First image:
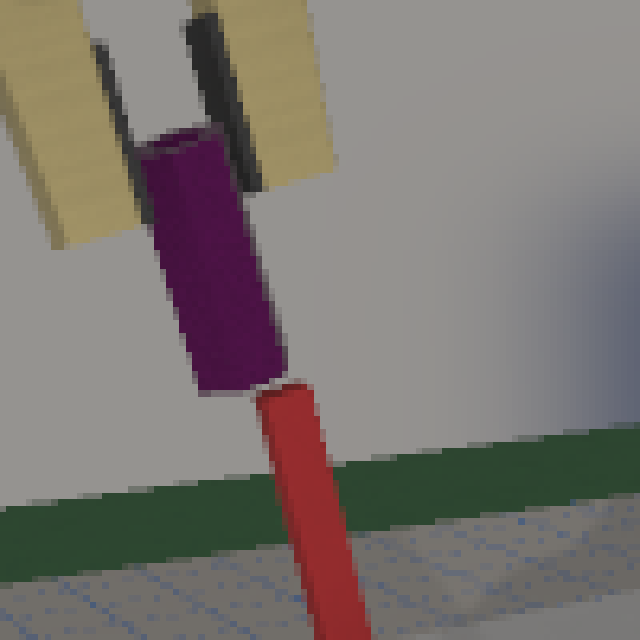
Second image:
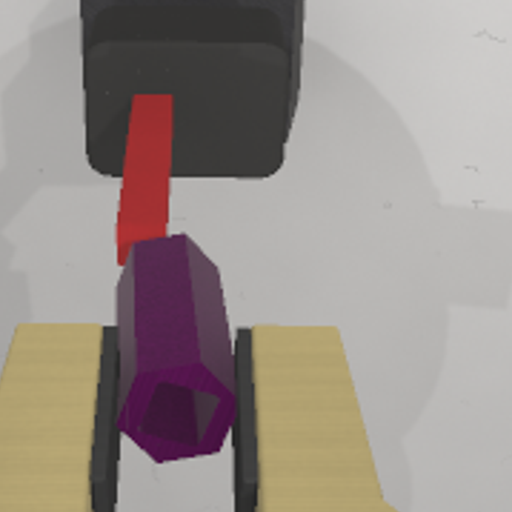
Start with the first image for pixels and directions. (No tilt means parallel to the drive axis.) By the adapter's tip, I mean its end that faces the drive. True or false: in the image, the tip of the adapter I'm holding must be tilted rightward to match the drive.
False
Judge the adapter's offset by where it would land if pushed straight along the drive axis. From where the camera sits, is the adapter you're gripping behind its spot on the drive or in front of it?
Behind
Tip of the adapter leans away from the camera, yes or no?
Yes
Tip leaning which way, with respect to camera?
Away from the camera.
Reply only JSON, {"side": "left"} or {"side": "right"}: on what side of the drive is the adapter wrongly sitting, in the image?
{"side": "left"}
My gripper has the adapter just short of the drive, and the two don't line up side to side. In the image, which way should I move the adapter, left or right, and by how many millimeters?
Right, 4 mm
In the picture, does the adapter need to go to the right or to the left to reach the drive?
It needs to go to the right.
